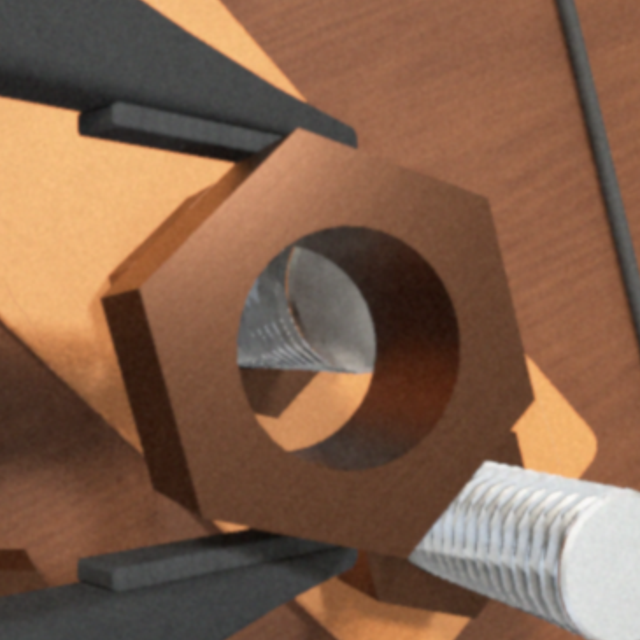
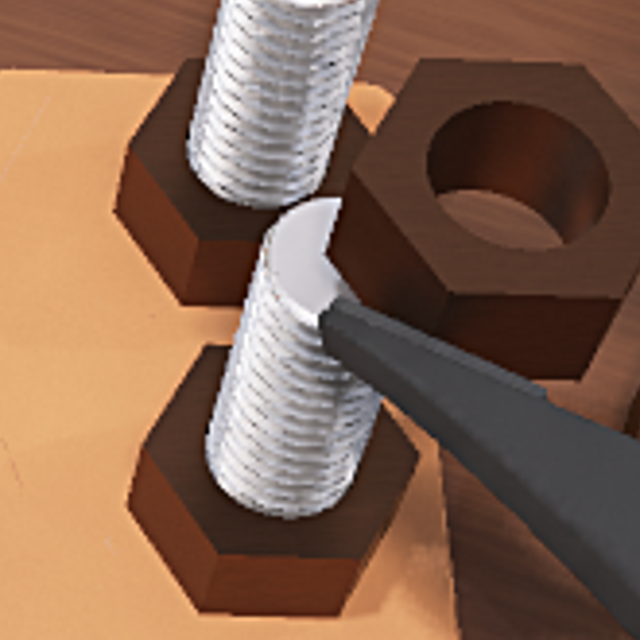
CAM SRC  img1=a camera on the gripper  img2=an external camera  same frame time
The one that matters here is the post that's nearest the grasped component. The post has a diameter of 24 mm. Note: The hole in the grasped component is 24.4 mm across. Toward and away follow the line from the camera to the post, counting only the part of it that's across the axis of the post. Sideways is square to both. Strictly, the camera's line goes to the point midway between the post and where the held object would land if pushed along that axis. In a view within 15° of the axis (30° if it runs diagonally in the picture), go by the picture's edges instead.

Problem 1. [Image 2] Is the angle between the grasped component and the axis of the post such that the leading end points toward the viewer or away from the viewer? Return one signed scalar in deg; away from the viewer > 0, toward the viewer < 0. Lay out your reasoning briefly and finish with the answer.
Leading end at [483, 261]
20 mm back along its center line: [517, 176]
If it were straight, that would be at [518, 176]
The difference has a component of 0.2 px away from the viewer
At about 5.89 px/mm, that's 0.2 / 5.89 = 0.0 mm
Its tail end leans asin(0.0 / 20) = 0° that way
=> 0
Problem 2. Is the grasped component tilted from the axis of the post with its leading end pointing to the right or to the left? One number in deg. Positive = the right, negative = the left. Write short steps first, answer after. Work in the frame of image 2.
Leading end at [483, 261]
20 mm back along its center line: [517, 176]
If it were straight, that would be at [518, 176]
The difference has a component of 1.0 px to the left
At about 7.71 px/mm, that's 1.0 / 7.71 = 0.1 mm
Its tail end leans asin(0.1 / 20) = 0° that way
=> 0
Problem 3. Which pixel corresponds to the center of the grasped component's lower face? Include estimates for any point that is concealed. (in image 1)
[282, 348]
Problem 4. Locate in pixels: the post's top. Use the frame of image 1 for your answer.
[370, 285]
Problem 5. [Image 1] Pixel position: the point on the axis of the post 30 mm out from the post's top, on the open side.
[492, 269]
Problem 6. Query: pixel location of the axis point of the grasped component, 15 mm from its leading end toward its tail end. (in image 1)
[332, 348]
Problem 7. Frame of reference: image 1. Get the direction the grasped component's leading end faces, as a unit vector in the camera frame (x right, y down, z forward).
[-0.38, 0.00, 0.92]
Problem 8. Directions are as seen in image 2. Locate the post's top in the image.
[346, 260]
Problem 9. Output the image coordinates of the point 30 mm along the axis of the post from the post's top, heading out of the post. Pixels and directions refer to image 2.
[389, 133]
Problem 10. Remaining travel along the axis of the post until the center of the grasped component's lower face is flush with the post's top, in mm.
8.9 mm
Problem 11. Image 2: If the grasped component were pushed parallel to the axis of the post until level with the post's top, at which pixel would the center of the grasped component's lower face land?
[468, 297]
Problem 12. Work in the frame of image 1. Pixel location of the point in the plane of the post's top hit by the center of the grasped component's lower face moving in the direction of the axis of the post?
[257, 348]
